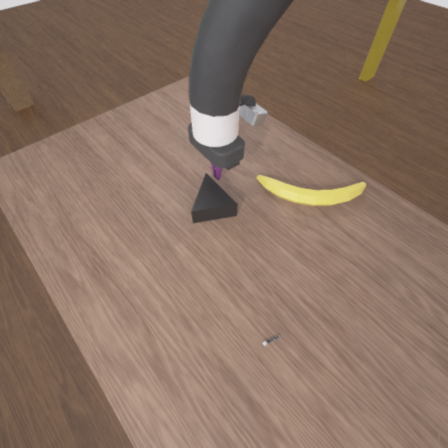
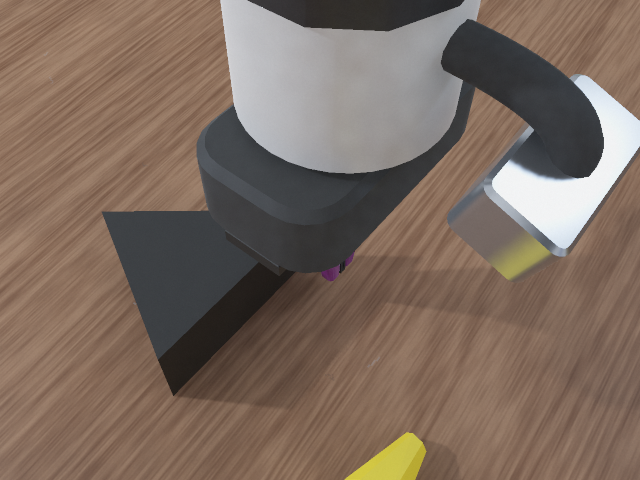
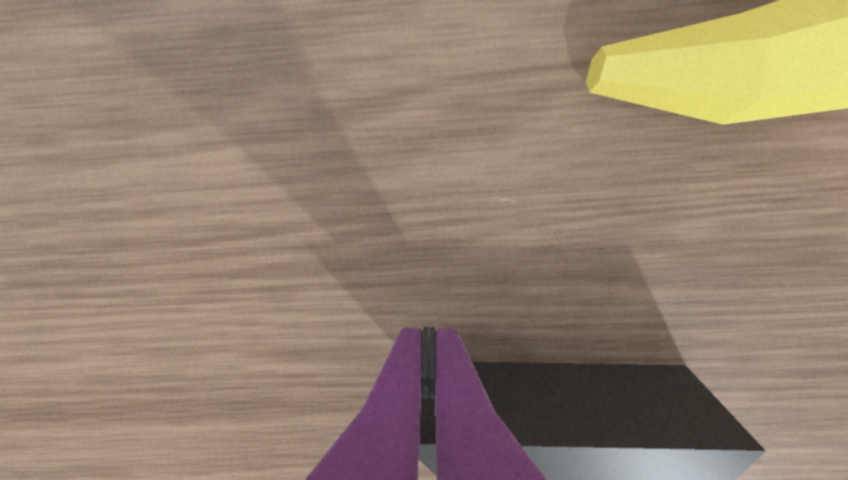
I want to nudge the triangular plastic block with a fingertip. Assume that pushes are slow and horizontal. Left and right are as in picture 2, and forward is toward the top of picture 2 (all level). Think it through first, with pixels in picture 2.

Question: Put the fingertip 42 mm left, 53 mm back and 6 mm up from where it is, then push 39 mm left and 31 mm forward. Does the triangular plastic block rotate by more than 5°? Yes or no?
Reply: Center of mass: (198, 277)
Path: (229, 374) to (138, 302)
Looking along the push, its line passes 25 mm left of the center of mass.
Pushing on the left turns it clockwise.
Answer: Yes
